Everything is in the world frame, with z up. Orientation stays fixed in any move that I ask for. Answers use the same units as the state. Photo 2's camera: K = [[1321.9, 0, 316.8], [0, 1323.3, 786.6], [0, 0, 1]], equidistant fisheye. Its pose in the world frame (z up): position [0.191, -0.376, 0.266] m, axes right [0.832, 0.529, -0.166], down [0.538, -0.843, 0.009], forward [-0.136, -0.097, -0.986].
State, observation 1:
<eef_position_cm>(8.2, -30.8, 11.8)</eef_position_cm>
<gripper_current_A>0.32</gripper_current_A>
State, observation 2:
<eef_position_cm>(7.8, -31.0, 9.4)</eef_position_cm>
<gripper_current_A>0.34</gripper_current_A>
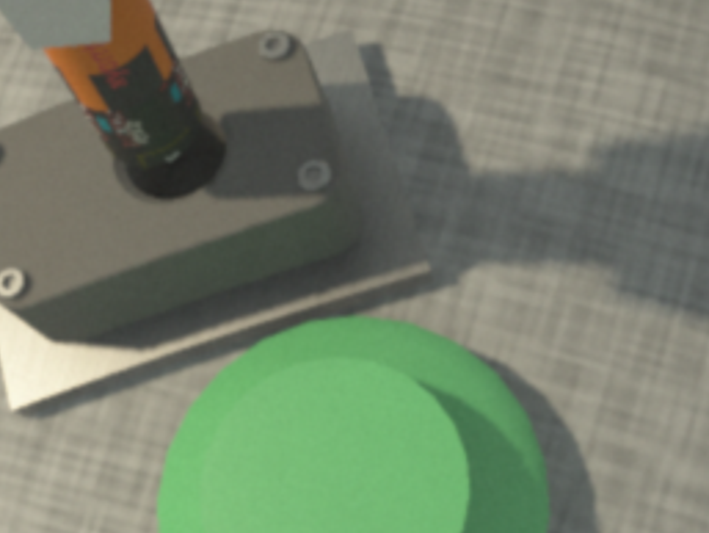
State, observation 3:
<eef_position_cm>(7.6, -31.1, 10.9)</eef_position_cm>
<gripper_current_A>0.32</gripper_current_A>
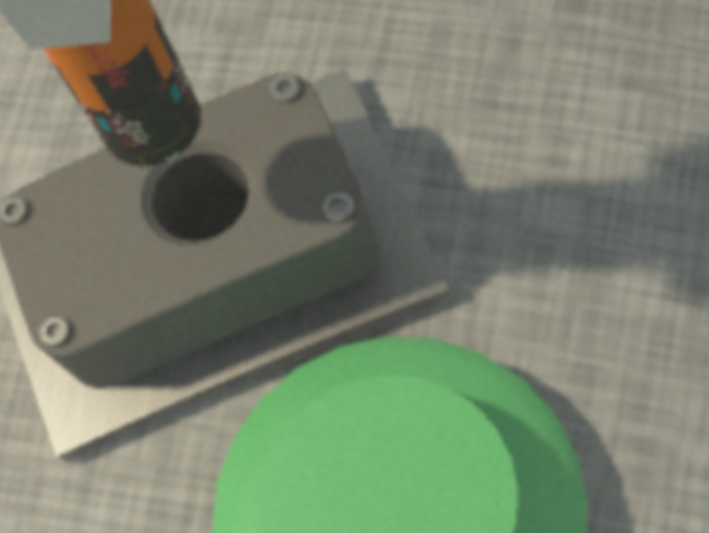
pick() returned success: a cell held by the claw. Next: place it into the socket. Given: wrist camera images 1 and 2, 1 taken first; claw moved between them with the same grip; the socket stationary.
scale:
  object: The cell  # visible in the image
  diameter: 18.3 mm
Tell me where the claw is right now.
(7.6, -31.1, 10.9)
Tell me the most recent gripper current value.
0.32 A
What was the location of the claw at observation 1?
(8.2, -30.8, 11.8)
